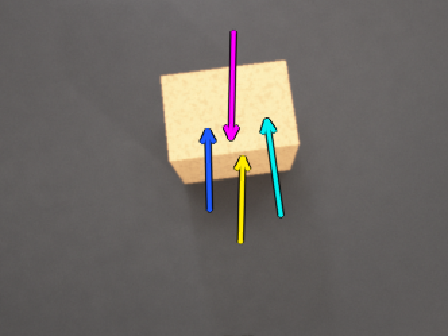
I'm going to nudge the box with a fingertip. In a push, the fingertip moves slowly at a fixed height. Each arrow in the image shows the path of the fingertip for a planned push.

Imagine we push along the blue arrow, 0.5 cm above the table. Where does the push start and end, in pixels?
From [209, 209] to [207, 130]

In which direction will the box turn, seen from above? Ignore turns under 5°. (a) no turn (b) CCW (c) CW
c
